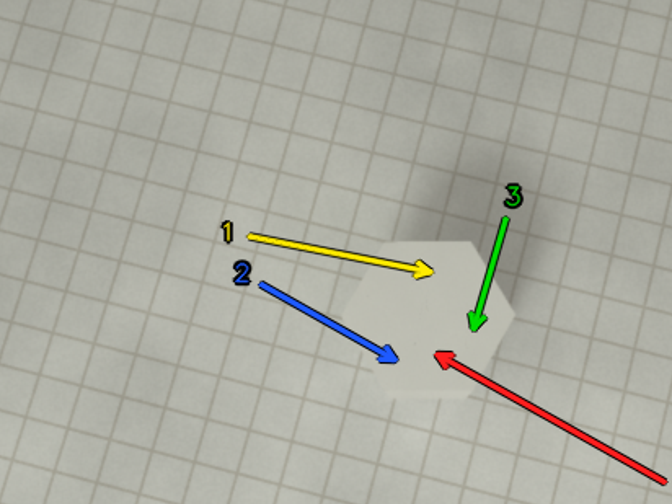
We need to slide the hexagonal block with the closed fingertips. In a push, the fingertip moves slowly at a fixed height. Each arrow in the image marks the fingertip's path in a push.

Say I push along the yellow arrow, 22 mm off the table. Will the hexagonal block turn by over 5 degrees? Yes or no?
Yes
